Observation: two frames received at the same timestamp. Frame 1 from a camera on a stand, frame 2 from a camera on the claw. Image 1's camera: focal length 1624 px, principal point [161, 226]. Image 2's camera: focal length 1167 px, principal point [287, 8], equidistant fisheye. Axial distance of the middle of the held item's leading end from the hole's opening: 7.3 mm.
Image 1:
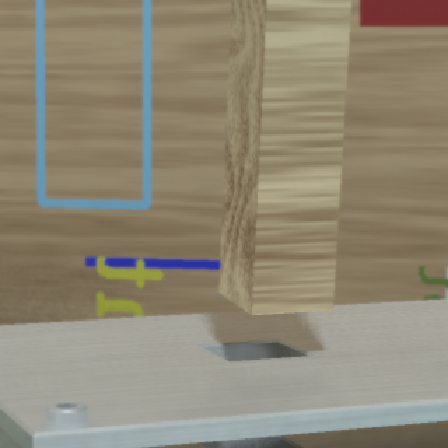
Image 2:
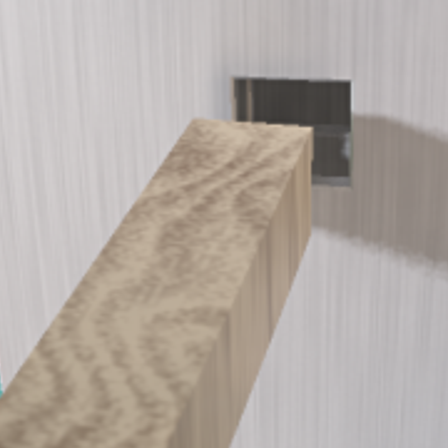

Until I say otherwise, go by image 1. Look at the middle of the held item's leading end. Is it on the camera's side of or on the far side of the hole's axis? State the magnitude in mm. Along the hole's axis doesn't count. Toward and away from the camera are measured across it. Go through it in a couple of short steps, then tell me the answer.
Image 1: tip at [275, 301], hole at [255, 350]
Image 2: tip at [252, 177], hole at [292, 134]
Let g be the gap along the axis, d the offset away from image 1's camera, and s the offset to the right in image 1
s ≈ 2.6 mm
In image 1 it looks 6.7 mm out along the axis: 0.98 g + 0.19 d = 6.7
In image 2 it looks -3.0 mm across the axis (right is positive): 0.97 d - 0.22 s = -3.0
Solving: g = 7.3 mm, d = -2.5 mm
Answer: camera's side, 2.5 mm
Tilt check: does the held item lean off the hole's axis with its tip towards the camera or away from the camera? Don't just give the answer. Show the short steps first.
If it were straight, the held item would be seen about 81° from end-on
It's seen about 75° from end-on
Its tail end leans 81 - 75 = 6° towards the camera, so its tip points away from the camera
Answer: away
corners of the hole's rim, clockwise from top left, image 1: [199, 345], [277, 339], [313, 355], [231, 360]
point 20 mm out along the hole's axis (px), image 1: [256, 206]
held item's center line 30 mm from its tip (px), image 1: [286, 83]
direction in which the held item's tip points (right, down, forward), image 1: [-0.03, 0.98, 0.22]
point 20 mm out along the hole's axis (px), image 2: [273, 227]
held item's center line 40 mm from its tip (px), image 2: [126, 421]
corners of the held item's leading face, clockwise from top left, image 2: [193, 117], [311, 127], [311, 234], [197, 223]
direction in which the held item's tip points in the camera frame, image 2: [0.20, -0.30, 0.93]
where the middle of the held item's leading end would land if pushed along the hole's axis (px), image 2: [260, 146]
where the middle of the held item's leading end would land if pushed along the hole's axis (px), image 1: [274, 353]
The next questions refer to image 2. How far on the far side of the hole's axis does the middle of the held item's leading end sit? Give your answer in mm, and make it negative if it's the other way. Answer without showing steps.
2.1
